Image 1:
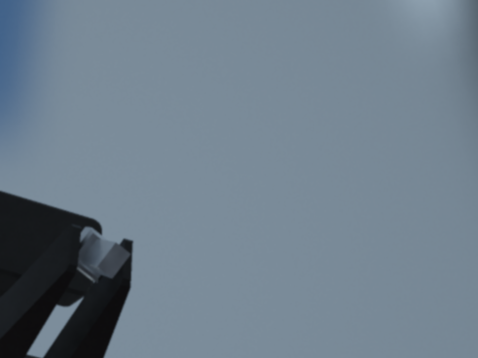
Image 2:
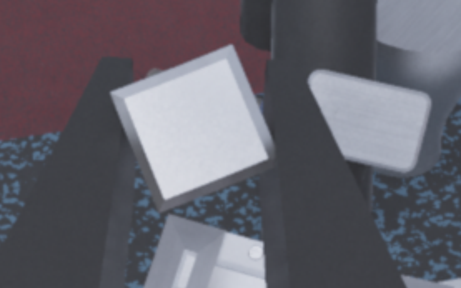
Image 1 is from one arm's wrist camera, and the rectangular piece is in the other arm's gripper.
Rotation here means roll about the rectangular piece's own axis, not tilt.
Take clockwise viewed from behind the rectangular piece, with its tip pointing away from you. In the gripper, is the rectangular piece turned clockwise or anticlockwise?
anticlockwise
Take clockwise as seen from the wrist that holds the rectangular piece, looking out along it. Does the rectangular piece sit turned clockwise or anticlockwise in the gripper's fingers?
anticlockwise
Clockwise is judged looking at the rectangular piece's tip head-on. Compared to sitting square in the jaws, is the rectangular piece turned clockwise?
yes
